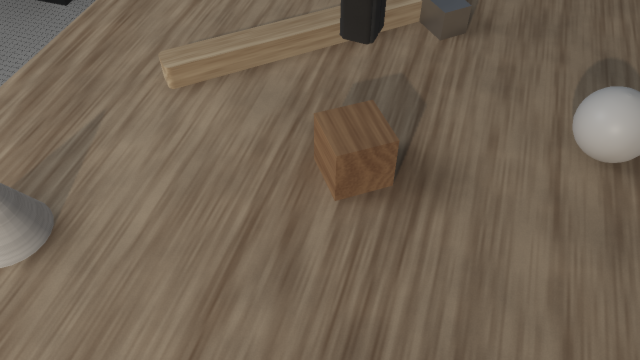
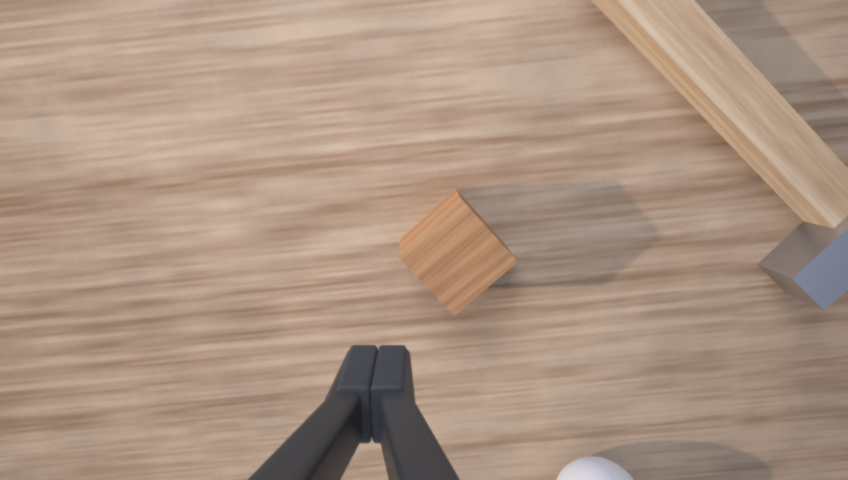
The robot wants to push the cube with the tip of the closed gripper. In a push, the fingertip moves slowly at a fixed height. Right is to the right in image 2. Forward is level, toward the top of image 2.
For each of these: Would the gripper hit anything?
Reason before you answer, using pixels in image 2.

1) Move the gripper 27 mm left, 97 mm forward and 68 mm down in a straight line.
Path of the gripper's tip: (378, 369) to (320, 69)
Height above the table: 135 mm to 67 mm
Nothing is in the way.
Answer: No.
